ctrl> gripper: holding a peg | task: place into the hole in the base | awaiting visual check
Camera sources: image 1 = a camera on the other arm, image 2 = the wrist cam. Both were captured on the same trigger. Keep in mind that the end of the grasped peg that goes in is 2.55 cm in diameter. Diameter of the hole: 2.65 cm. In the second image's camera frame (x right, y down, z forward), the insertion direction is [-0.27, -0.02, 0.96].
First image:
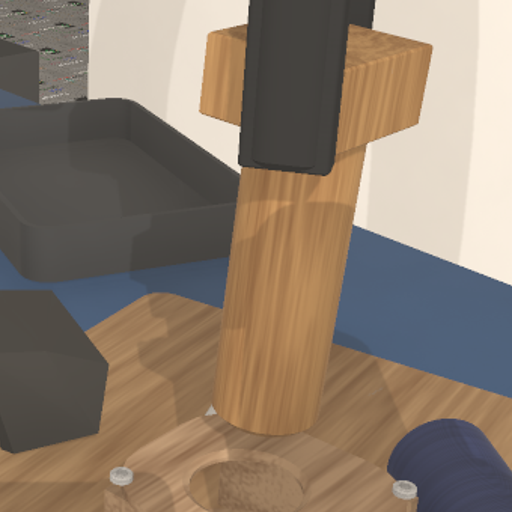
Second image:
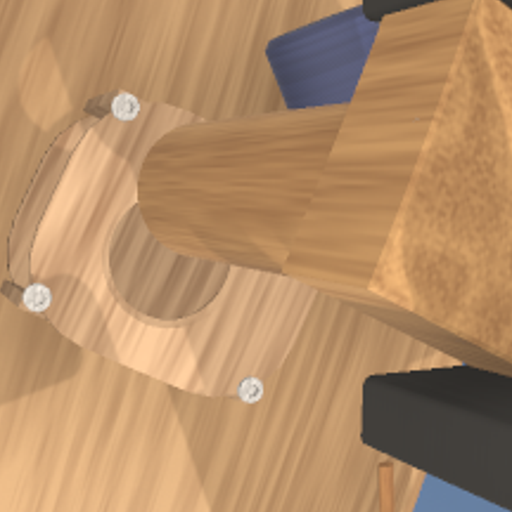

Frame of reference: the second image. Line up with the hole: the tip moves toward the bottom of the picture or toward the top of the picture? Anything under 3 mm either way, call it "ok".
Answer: down
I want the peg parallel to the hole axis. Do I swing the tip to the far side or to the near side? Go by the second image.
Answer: far side
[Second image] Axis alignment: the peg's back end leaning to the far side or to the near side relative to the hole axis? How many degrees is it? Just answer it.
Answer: 3° to the far side
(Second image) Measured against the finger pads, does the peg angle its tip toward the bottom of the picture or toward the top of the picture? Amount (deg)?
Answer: 1° up
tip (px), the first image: (263, 412)
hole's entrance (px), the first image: (246, 483)
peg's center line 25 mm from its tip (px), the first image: (278, 319)
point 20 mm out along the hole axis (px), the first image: (252, 409)
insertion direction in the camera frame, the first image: [-0.01, 0.90, 0.43]
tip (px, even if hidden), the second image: (196, 189)
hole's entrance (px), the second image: (173, 256)
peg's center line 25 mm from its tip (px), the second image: (257, 191)
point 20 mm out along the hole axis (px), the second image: (209, 265)
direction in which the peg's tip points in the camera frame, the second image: [-0.32, -0.02, 0.95]
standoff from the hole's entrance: 0.0116 m
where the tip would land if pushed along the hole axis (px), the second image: (176, 189)
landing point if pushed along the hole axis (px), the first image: (260, 453)
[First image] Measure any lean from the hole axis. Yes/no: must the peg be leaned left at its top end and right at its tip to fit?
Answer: yes
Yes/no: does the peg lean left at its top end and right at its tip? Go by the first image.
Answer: no
